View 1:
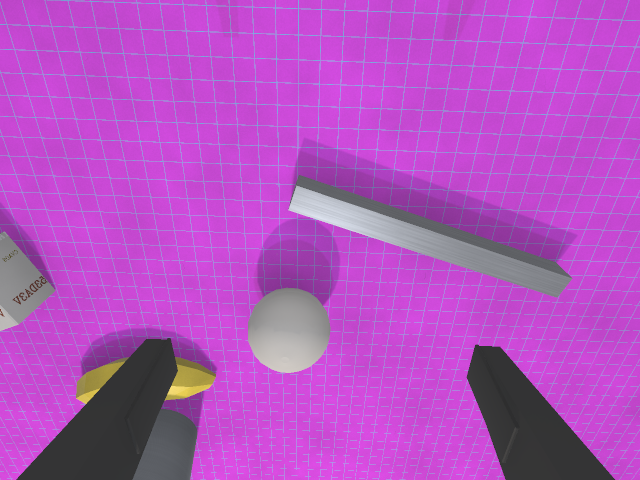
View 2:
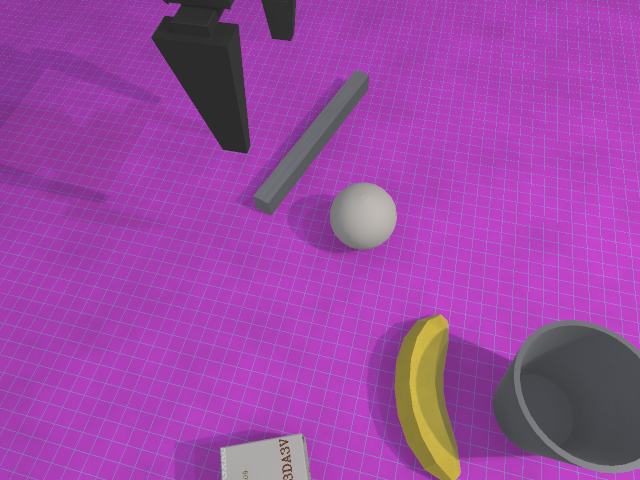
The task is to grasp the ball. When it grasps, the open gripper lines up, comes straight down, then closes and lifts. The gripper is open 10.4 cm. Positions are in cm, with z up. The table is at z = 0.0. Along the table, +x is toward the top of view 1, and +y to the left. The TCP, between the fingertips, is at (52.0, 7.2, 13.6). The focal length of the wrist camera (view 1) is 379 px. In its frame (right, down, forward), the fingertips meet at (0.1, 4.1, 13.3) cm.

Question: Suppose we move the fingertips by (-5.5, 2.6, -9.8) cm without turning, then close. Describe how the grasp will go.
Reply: It slips out as the fingers close.
